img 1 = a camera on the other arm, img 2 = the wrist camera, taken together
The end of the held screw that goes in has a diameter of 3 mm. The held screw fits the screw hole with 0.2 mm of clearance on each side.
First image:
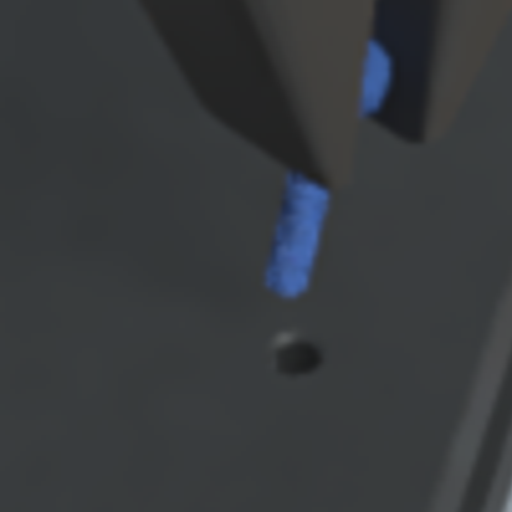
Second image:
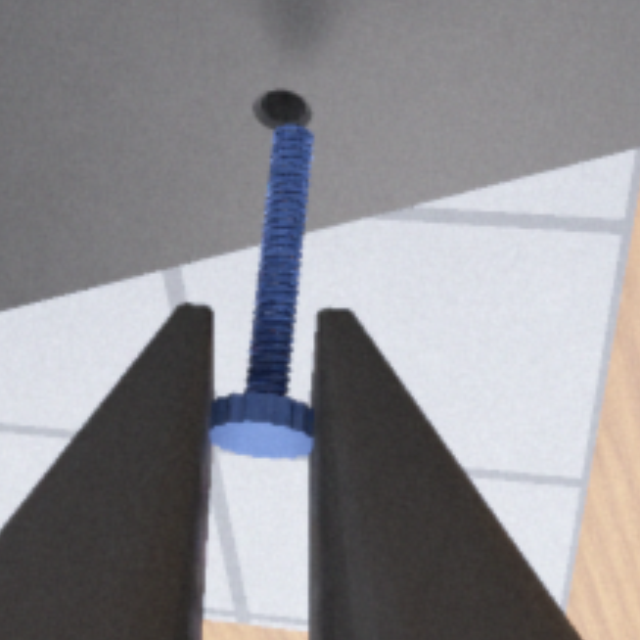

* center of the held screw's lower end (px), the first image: (285, 280)
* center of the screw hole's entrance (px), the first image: (295, 352)
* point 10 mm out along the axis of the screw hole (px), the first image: (289, 247)
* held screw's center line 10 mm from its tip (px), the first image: (307, 187)
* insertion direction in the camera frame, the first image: [-0.01, 0.86, 0.51]
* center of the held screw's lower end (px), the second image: (293, 134)
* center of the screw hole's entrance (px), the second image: (282, 111)
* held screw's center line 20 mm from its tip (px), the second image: (265, 400)
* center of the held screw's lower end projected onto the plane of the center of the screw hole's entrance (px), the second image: (302, 90)
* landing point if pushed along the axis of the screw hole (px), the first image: (288, 326)

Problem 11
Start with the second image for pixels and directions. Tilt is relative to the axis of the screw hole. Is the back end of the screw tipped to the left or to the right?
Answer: right

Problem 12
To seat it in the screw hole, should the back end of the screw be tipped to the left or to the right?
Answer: left

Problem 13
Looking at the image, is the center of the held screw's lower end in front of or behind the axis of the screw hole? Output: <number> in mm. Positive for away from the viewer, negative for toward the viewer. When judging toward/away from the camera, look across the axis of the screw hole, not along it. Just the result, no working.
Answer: -2.5

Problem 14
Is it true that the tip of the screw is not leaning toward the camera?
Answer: No

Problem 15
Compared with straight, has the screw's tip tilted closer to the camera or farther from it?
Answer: Closer to the camera.
